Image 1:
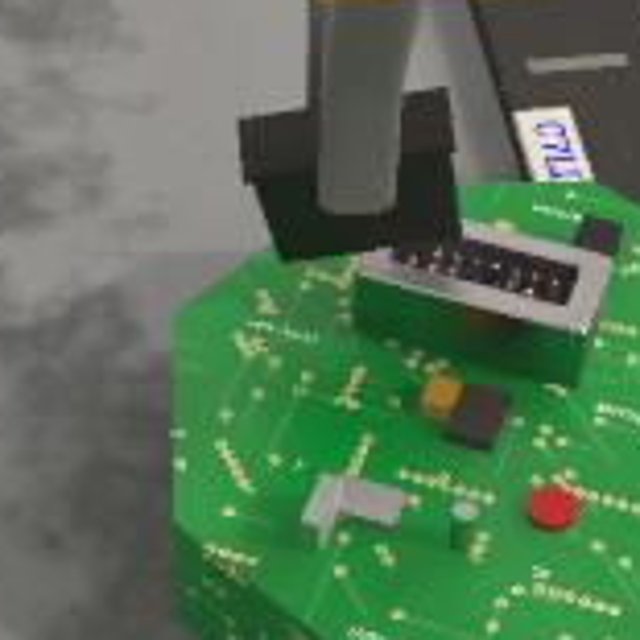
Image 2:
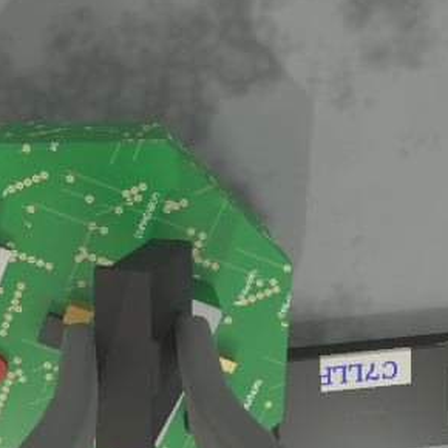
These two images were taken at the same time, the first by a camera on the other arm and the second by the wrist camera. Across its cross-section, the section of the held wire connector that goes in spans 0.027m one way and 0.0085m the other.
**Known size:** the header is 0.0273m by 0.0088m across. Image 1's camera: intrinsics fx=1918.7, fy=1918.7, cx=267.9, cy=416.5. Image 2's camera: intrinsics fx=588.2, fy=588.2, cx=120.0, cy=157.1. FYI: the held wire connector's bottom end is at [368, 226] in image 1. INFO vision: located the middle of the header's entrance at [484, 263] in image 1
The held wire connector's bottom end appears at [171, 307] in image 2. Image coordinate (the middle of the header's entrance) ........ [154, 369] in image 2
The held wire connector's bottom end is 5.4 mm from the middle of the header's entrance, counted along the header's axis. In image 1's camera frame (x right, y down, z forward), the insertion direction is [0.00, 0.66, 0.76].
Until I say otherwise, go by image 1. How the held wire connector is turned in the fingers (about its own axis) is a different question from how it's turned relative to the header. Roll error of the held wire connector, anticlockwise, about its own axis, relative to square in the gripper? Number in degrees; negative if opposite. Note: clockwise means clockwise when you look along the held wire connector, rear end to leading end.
-3
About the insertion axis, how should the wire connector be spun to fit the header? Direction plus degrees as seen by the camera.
CW 24°
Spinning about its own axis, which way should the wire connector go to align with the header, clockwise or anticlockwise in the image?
It should go clockwise.
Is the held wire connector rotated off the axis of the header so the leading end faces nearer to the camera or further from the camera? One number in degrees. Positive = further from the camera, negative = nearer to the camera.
+21
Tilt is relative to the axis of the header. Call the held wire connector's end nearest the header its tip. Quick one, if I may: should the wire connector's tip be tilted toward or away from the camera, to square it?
Toward
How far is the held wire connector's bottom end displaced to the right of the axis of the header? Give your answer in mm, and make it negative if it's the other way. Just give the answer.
-17
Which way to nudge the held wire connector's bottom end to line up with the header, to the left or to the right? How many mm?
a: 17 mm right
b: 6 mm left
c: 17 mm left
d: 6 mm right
a
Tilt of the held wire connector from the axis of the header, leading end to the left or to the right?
Right
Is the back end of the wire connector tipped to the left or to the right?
left
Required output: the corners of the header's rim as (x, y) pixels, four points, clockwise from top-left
[406, 221], [582, 267], [566, 307], [387, 260]
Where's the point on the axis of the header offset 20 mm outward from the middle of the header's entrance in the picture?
[496, 161]
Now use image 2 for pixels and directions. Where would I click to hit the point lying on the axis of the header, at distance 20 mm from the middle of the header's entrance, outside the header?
[161, 435]
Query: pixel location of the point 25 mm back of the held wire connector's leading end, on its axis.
[130, 355]
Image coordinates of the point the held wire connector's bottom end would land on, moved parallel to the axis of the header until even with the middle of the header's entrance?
[168, 294]
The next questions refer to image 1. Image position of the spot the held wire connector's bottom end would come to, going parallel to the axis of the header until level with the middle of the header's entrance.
[367, 253]
